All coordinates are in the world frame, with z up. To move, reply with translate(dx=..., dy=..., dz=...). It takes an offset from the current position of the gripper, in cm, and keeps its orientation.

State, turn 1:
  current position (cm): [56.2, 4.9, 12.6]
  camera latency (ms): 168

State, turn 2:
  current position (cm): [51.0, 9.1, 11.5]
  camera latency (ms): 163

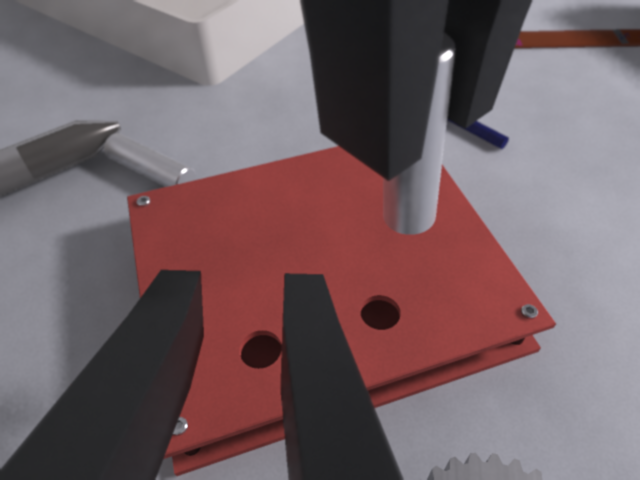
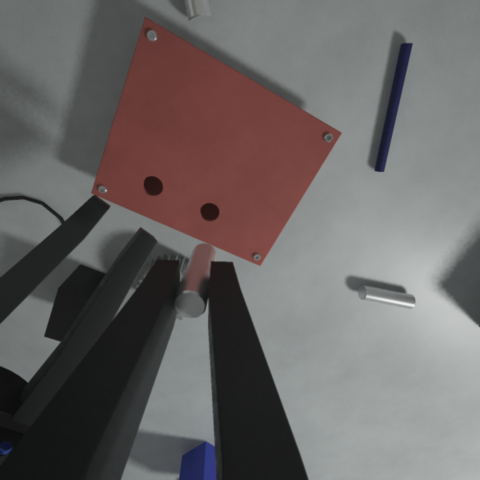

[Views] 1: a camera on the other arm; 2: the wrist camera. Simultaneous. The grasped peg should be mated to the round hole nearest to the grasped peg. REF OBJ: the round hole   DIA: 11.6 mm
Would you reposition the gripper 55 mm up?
translate(dx=0.0, dy=0.0, dz=5.5)
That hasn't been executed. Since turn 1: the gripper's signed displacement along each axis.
[-5.2, 4.2, -1.1]
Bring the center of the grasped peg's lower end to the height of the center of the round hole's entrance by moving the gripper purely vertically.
translate(dx=0.0, dy=0.0, dz=-4.5)
